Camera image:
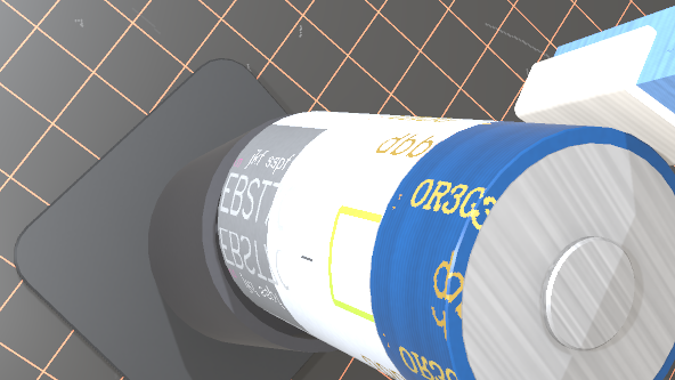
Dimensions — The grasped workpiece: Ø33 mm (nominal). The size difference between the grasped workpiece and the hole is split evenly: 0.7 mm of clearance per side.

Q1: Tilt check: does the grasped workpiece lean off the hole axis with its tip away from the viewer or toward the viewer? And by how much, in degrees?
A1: toward, 1°
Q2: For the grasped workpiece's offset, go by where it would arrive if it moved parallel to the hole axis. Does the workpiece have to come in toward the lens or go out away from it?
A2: out
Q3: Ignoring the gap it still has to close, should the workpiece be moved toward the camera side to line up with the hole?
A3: No
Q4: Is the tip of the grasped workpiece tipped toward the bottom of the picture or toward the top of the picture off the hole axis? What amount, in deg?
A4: up, 12°
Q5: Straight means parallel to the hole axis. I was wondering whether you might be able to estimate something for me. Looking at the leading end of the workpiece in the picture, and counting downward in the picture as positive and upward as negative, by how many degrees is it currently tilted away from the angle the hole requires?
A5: -12°
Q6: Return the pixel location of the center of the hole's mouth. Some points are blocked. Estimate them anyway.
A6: (318, 232)
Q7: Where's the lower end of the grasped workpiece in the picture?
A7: (316, 218)
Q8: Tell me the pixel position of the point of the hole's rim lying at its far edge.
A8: (410, 213)
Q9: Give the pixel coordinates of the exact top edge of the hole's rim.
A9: (297, 126)
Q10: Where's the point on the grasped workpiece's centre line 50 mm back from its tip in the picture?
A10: (516, 273)
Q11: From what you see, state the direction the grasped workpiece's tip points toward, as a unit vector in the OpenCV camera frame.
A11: [-0.47, -0.17, 0.86]
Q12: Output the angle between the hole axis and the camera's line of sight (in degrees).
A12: 23°
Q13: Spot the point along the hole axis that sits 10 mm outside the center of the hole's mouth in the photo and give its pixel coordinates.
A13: (344, 227)
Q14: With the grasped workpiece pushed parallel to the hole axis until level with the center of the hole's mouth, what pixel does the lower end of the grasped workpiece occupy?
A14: (308, 219)
